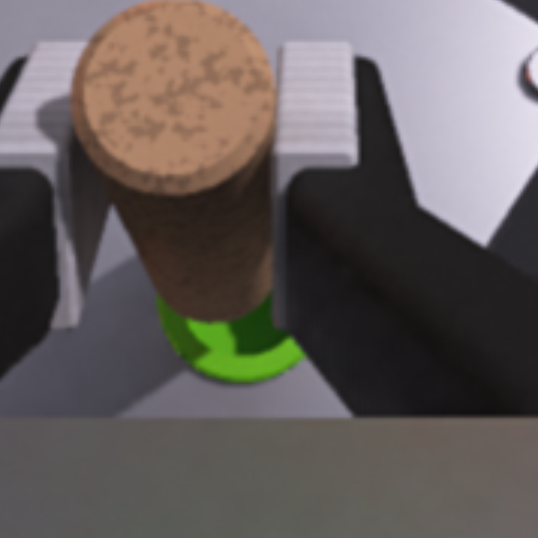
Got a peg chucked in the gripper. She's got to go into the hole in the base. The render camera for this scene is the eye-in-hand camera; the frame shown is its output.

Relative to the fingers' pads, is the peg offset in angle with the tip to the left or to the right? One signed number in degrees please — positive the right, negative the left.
-1
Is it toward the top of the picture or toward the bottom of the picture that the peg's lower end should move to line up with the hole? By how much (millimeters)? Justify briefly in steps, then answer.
Tip at (214, 259), hole at (244, 291)
Gap along the axis ≈ 8.4 mm
Pushed straight in, it lands at (217, 272)
Its miss has a component of 18.8 px toward the top of the picture
Scale that way ≈ 8.74 px/mm
Offset = 18.8 / 8.74 = 2.2 mm
Answer: down, 2.2 mm
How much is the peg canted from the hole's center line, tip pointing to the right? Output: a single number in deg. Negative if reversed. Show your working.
Tip at (214, 259)
50 mm back along its center line: (186, 148)
If it were straight, that would be at (185, 147)
The difference has a component of 1.5 px to the right
At about 12.55 px/mm, that's 1.5 / 12.55 = 0.1 mm
Its back end leans asin(0.1 / 50) = 0° that way
Answer: 0
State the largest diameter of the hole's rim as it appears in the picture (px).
130 px
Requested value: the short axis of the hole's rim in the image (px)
127 px
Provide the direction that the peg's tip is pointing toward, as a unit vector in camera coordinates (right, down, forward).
[-0.02, 0.33, 0.94]
